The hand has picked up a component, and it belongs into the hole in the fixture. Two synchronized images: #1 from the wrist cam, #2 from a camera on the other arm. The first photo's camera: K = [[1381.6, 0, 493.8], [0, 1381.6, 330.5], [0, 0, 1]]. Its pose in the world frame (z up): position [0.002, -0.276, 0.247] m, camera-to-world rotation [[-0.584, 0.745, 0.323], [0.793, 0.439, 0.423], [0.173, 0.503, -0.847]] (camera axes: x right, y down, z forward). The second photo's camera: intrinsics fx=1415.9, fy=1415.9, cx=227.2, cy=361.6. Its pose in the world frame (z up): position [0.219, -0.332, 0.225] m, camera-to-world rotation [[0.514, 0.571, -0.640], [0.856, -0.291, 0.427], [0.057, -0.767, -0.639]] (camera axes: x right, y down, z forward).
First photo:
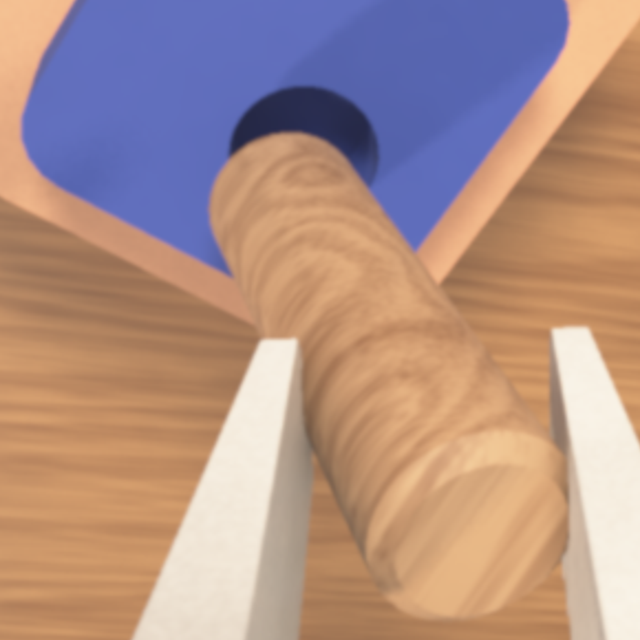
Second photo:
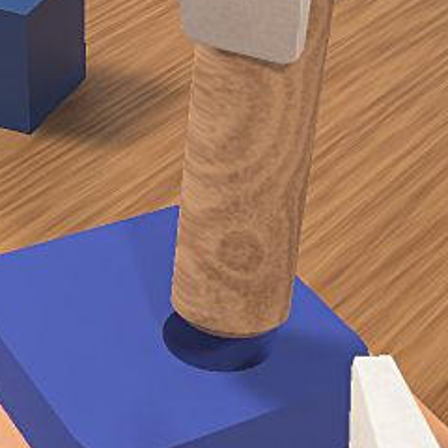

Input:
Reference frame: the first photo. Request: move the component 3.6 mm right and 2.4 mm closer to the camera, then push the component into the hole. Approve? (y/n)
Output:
No. Swing the component's back end 11° left, pivoting on its tip. Then make that move, and guide it straight in.
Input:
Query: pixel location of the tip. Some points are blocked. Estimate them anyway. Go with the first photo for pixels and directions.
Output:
(282, 199)
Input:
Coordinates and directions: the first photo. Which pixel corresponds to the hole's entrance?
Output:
(304, 156)
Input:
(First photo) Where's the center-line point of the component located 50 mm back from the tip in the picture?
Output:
(393, 388)
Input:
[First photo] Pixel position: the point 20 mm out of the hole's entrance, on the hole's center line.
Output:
(313, 221)
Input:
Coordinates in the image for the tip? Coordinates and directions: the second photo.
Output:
(229, 314)
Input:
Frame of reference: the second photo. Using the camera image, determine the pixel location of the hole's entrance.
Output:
(220, 334)
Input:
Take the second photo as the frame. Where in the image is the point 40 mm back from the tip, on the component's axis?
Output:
(257, 83)
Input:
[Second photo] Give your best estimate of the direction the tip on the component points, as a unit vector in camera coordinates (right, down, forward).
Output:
[-0.11, 0.87, 0.49]
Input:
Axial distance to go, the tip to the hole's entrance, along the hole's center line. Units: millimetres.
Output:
7.6 mm
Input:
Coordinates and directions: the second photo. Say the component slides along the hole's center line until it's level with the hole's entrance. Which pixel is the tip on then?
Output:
(226, 350)
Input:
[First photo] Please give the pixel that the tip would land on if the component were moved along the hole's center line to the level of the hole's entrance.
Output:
(279, 176)
